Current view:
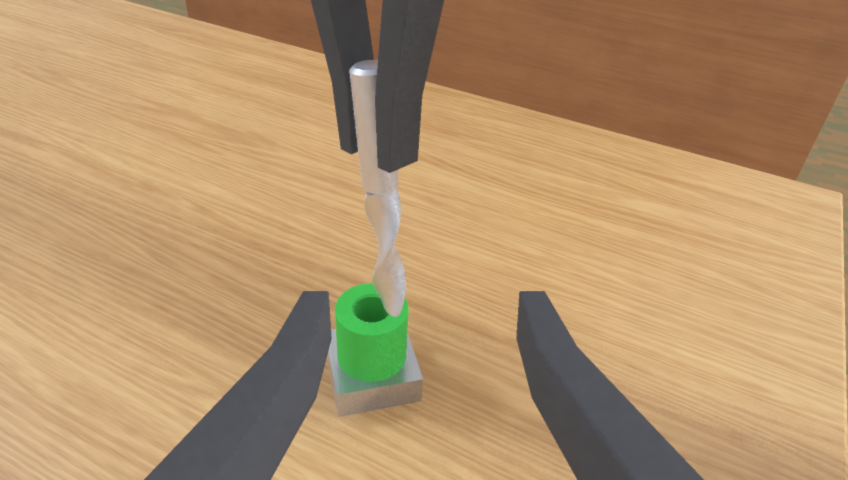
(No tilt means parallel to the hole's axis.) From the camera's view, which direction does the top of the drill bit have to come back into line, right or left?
Right

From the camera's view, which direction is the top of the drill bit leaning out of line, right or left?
Left

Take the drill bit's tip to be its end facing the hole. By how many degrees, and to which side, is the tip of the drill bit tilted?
5° to the right

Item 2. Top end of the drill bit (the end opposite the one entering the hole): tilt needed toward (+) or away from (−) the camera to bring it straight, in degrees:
6°

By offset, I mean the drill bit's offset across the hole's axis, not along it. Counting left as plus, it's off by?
-7.2 mm

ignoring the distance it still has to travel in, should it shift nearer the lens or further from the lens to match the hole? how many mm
further from the lens, 8.3 mm

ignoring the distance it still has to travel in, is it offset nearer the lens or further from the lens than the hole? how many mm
nearer the lens, 8.3 mm
